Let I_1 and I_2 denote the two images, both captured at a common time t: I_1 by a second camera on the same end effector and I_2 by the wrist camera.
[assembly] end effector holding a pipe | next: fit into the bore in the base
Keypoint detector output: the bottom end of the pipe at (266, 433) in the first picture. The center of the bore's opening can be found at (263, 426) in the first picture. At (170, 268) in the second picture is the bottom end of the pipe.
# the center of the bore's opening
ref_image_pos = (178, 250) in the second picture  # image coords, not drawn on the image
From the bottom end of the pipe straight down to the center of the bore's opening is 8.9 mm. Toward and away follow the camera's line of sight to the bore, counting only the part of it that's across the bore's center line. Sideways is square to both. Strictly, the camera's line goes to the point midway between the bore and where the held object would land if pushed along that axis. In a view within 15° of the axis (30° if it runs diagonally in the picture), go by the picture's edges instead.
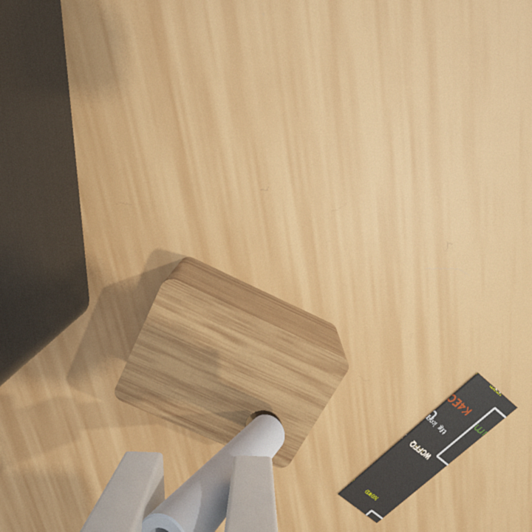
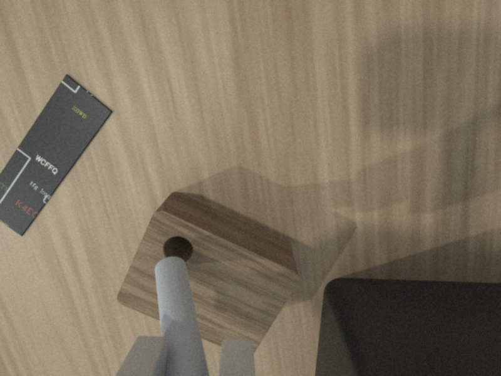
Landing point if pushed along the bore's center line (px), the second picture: (175, 258)
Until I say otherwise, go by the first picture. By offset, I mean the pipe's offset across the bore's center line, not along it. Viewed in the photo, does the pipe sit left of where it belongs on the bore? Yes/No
No
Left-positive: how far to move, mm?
1 mm
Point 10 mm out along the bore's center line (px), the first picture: (262, 444)
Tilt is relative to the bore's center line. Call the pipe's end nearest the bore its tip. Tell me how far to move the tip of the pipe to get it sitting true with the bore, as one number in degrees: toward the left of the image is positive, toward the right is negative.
19°
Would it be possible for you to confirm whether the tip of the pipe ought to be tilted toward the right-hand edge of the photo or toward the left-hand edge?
It ought to be tilted toward the left-hand edge.
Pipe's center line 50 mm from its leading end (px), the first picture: (196, 508)
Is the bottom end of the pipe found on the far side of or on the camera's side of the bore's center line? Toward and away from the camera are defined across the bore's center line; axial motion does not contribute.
Camera's side
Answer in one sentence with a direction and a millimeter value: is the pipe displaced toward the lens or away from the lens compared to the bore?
It is displaced 4 mm toward the lens.
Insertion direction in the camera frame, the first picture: [0.02, -0.28, 0.96]
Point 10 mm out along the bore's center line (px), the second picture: (172, 261)
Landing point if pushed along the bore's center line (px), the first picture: (267, 417)
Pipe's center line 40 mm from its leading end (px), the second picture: (184, 354)
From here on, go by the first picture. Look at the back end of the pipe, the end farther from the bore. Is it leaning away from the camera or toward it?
Toward it
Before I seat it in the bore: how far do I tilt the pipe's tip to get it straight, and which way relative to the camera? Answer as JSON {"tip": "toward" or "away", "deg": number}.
{"tip": "toward", "deg": 17}
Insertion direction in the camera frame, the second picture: [0.02, -0.28, 0.96]
